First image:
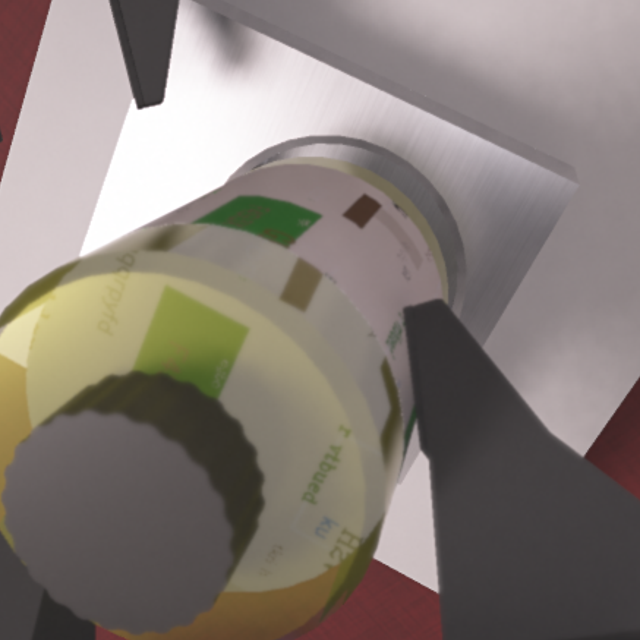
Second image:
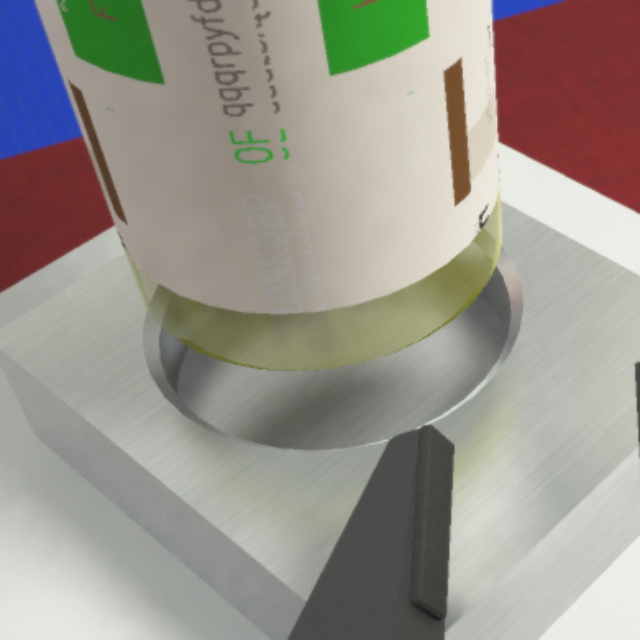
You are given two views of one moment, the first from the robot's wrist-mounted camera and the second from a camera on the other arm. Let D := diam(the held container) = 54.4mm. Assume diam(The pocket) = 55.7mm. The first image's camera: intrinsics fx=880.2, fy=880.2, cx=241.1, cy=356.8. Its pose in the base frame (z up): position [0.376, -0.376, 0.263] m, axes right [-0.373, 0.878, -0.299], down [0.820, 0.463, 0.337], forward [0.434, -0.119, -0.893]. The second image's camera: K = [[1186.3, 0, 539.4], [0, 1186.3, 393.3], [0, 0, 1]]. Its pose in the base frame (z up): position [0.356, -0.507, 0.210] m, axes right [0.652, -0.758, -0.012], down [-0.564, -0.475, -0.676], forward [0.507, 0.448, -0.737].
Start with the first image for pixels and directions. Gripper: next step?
It's lined up and straight, so guide it straight in.
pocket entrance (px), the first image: (325, 275)
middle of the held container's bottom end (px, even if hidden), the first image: (313, 290)
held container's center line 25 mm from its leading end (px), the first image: (282, 327)
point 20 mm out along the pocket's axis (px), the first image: (303, 301)
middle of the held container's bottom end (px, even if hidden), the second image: (322, 249)
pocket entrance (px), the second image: (335, 307)
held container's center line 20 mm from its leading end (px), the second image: (301, 139)
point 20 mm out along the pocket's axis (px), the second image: (316, 207)
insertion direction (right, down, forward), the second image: [0.01, 0.68, 0.74]
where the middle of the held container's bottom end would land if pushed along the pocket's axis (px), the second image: (333, 307)
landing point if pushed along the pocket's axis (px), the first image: (326, 275)
